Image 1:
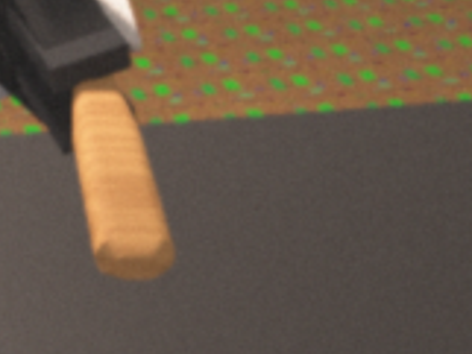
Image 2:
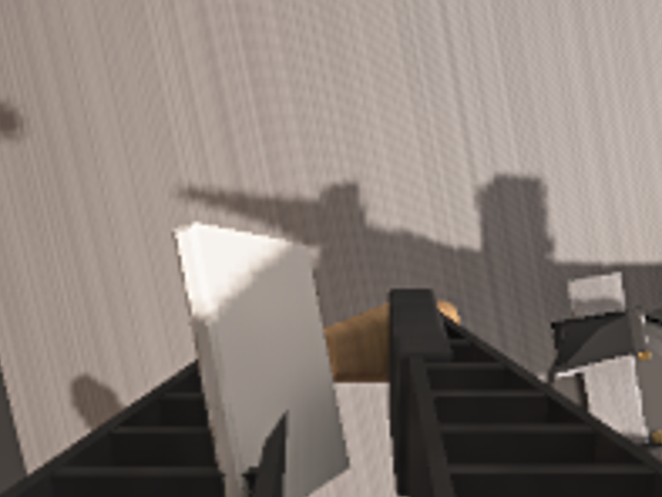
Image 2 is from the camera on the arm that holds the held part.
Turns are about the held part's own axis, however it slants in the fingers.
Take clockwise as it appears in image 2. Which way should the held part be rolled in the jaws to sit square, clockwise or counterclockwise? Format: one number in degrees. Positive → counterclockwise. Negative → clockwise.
-11.4

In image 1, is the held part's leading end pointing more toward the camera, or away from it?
toward

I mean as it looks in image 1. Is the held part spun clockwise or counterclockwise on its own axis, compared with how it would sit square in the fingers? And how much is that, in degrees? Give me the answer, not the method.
clockwise, 11.4 degrees

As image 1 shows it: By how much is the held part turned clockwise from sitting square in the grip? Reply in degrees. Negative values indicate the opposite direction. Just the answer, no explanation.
11.4
